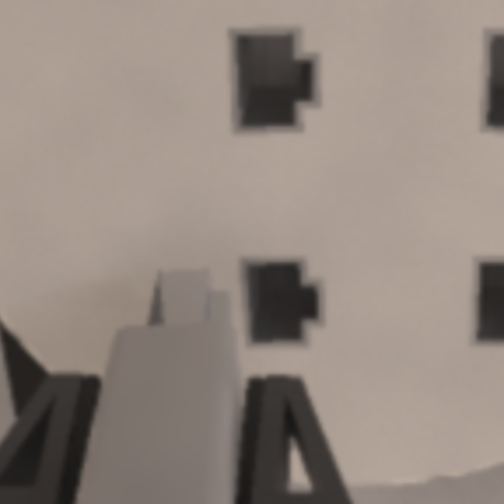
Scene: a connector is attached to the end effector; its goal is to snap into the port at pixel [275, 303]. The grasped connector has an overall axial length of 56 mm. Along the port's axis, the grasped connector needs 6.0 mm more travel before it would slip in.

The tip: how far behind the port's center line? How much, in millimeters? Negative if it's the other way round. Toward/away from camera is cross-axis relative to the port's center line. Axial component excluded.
-0.3
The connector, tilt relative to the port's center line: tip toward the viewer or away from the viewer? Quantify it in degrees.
1 degree away
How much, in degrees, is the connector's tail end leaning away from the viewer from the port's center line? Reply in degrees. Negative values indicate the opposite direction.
-1
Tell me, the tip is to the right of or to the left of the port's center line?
Left
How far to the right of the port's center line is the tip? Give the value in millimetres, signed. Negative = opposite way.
-11.0
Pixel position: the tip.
(188, 308)
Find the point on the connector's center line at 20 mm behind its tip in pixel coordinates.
(175, 395)
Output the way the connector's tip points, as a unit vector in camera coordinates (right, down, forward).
[-0.14, -0.58, 0.80]
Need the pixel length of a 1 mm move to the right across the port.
7.5
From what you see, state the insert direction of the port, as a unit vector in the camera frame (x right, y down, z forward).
[-0.09, -0.59, 0.80]
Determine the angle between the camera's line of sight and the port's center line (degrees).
30
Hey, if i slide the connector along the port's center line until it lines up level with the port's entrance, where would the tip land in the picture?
(194, 286)
